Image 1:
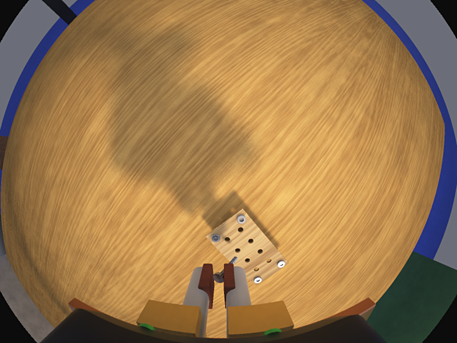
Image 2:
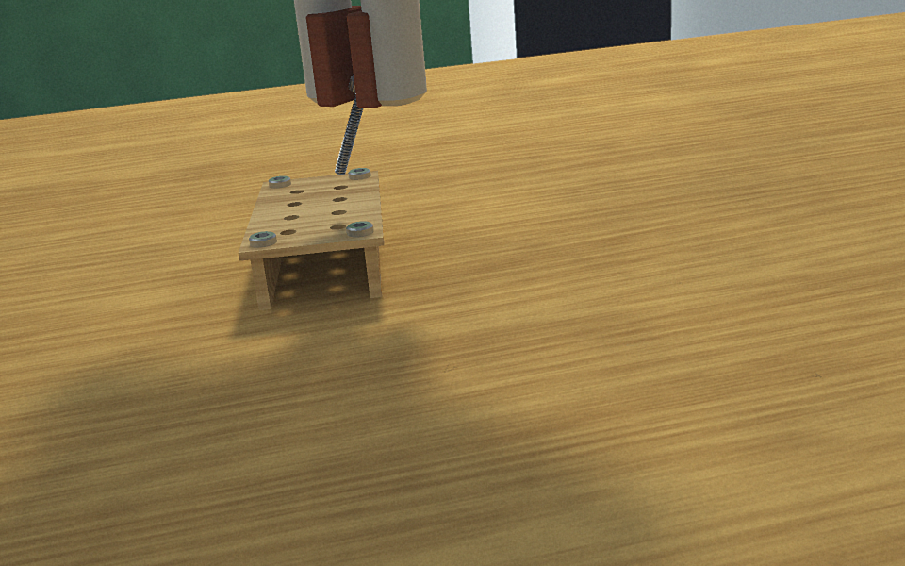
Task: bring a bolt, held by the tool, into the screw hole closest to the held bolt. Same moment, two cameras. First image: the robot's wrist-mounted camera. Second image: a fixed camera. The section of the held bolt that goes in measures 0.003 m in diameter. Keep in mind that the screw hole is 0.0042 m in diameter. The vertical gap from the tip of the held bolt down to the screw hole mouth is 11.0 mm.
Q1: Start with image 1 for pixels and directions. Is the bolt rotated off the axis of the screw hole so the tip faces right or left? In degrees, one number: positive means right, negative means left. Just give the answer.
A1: 26
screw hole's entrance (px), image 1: [237, 250]
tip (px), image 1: [235, 257]
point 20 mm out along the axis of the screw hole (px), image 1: [239, 264]
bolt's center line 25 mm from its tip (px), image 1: [219, 277]
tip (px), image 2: [339, 172]
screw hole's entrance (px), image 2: [339, 212]
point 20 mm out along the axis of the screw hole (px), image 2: [329, 138]
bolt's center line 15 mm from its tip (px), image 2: [353, 122]
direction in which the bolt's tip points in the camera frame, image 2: [-0.30, 0.78, 0.55]
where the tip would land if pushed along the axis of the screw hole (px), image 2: [345, 213]
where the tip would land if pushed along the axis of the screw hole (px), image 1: [235, 250]
